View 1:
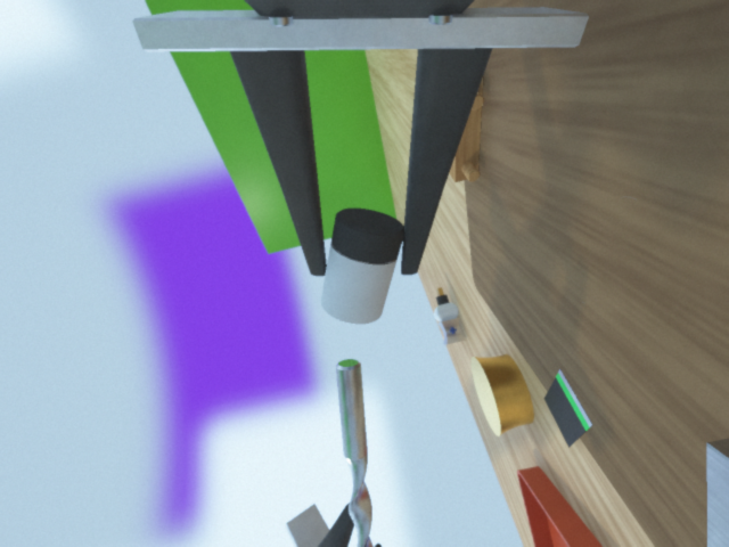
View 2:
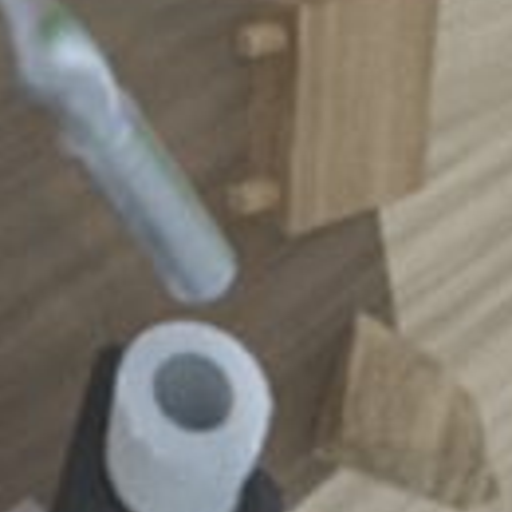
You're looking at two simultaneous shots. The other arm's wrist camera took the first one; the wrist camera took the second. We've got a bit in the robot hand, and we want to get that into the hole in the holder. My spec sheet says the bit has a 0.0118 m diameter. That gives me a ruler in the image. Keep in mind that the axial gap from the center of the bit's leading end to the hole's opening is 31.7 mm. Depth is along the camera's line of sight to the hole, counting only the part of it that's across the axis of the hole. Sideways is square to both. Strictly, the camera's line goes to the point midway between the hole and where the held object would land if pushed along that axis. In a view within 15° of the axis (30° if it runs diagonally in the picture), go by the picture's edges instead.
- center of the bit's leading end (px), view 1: [348, 362]
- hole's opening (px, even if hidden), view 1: [351, 305]
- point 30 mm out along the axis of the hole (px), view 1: [339, 360]
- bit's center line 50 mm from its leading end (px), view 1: [356, 463]
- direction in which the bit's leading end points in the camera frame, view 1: [-0.07, -0.99, -0.11]
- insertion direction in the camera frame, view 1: [0.21, -0.87, -0.45]
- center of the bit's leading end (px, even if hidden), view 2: [200, 270]
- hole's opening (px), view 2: [193, 391]
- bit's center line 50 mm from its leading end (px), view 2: [75, 93]
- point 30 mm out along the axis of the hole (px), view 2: [216, 299]
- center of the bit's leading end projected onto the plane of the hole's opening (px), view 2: [178, 368]
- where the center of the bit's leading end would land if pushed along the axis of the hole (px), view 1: [362, 306]
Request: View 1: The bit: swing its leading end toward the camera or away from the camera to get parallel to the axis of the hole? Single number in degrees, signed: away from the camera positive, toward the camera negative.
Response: -20
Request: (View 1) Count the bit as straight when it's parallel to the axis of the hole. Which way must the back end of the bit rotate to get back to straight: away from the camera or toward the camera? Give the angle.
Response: Away from the camera, 20°
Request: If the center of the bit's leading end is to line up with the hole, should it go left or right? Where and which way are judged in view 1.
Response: left
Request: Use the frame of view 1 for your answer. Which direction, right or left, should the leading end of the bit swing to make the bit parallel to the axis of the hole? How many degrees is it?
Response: right, 18°
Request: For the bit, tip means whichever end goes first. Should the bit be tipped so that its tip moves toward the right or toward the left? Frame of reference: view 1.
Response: Its tip should move toward the right.
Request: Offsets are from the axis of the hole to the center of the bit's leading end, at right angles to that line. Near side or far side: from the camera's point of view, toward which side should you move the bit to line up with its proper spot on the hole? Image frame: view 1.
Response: Near side
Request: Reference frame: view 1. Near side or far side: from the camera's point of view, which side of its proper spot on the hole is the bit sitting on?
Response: Far side
